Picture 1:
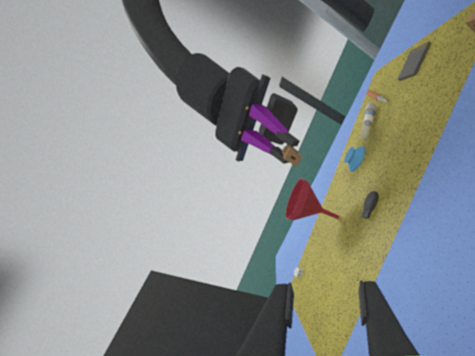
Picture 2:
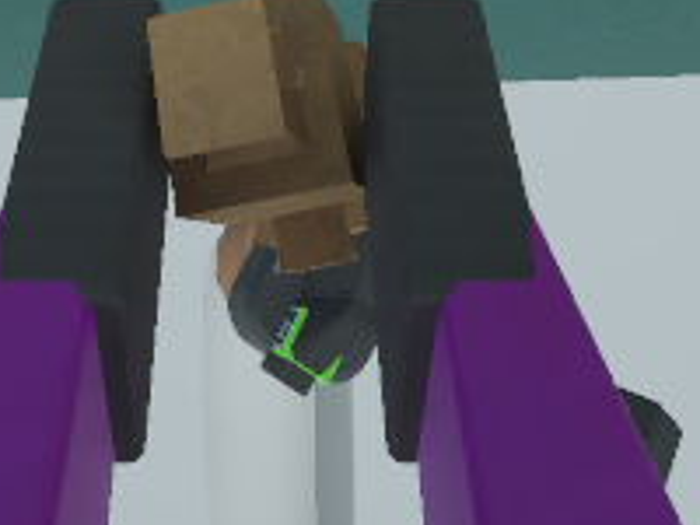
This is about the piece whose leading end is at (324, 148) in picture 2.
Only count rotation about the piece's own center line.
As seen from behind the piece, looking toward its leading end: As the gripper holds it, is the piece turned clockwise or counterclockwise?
Counterclockwise
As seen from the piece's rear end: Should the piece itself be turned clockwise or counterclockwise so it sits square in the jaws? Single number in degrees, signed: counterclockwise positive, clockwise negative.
-10
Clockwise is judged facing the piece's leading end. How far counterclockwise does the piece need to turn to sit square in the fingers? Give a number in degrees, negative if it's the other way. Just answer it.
10
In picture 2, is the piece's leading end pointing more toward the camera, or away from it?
Away
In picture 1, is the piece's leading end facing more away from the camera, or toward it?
Toward
